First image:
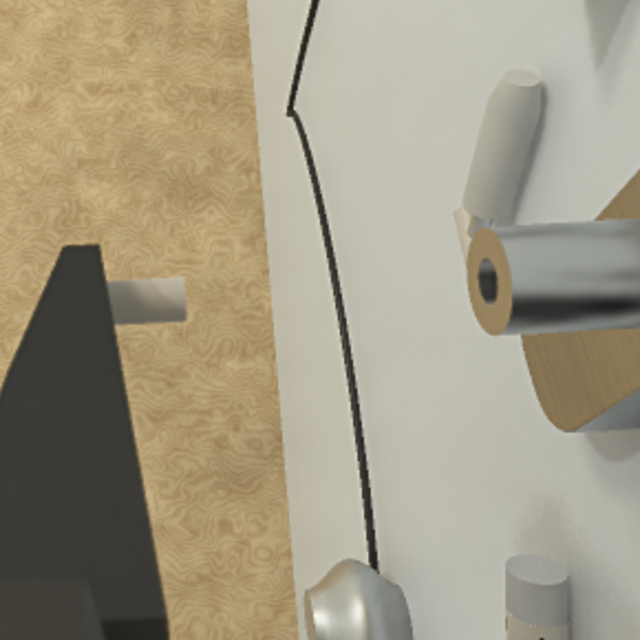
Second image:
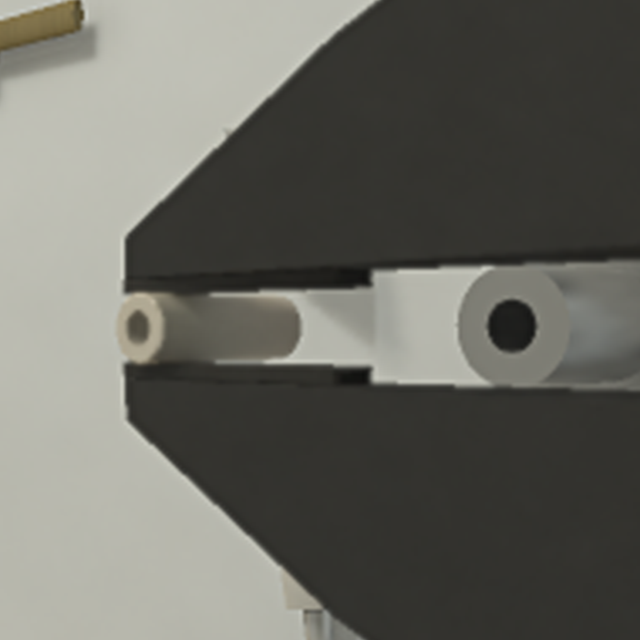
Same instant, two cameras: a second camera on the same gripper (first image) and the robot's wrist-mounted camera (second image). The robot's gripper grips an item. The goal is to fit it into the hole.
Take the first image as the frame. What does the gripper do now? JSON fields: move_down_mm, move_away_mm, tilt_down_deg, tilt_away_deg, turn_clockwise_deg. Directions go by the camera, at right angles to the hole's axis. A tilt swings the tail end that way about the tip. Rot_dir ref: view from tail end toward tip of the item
{"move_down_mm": 0.0, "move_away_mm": 0.0, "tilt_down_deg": 0, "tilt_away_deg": 0, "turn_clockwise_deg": 0}
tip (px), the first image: (185, 299)
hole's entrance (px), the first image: (487, 281)
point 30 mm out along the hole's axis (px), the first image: (301, 292)
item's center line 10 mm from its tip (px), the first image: (124, 302)
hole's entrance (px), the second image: (511, 326)
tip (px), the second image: (277, 327)
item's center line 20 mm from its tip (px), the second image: (148, 328)
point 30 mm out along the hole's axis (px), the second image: (379, 326)
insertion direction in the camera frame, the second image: [0.77, -0.01, 0.64]
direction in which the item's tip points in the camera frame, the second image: [0.77, -0.01, 0.64]
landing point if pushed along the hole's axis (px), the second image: (511, 326)
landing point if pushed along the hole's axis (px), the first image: (487, 281)
